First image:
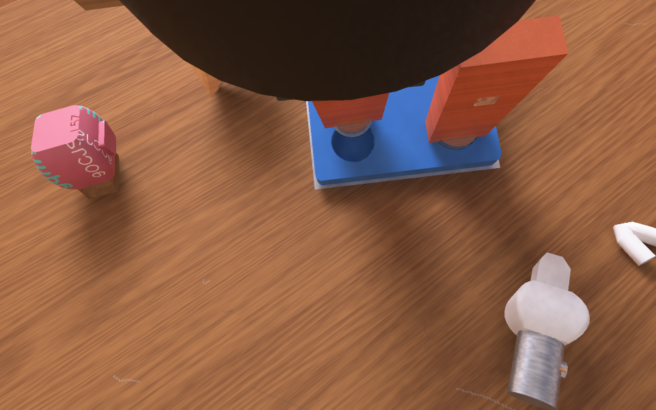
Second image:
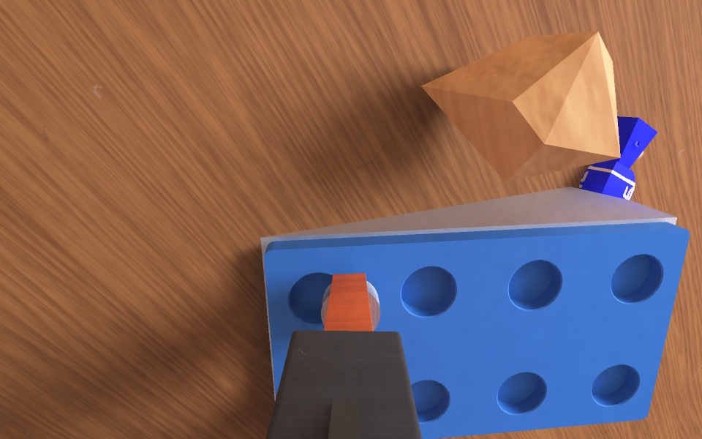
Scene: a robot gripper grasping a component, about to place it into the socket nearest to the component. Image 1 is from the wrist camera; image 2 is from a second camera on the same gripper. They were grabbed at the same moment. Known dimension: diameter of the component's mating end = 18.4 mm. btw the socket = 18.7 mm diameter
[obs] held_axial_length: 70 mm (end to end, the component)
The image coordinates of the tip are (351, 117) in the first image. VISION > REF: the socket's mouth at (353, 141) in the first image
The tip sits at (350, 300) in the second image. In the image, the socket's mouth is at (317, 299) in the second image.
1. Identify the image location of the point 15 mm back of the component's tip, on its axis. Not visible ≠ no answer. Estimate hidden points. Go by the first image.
(350, 105)
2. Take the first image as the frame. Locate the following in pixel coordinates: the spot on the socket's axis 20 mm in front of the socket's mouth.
(352, 123)
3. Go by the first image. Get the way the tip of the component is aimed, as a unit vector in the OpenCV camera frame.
[0.09, 0.10, 0.99]
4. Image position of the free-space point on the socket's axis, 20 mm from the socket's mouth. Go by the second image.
(319, 332)
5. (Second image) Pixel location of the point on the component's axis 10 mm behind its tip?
(350, 315)
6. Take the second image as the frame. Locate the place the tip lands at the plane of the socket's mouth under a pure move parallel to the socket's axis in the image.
(350, 299)
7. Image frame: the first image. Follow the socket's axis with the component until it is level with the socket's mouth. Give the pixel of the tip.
(351, 118)
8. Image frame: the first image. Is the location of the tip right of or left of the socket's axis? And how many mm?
0.3 mm left
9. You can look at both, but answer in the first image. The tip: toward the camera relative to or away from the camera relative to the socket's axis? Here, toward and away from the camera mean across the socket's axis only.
Away
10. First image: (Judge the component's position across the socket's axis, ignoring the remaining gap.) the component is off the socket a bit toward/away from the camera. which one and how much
away, 10.8 mm
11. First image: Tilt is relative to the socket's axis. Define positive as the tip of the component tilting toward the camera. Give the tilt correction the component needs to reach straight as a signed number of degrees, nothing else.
6
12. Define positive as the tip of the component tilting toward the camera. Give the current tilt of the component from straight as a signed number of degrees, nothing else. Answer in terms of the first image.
-6
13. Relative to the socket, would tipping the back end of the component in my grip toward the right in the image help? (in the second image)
Yes
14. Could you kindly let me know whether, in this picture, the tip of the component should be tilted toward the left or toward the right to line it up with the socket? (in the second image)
The tip should be tilted toward the left.
